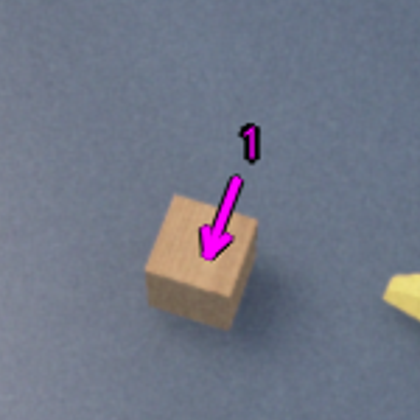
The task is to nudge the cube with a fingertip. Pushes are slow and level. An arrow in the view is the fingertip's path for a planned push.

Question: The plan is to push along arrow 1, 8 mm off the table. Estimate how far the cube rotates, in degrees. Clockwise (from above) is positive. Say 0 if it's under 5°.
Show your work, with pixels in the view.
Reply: The push goes from (236, 180) to (208, 254).
In the view, it goes mostly down.
The center of mass is at (202, 263). Projected to the push's height, it's at (202, 271).
The push's line passes through the center of mass.
Pushing down, through the center of mass, slides it with almost no turn.
Answer: 0
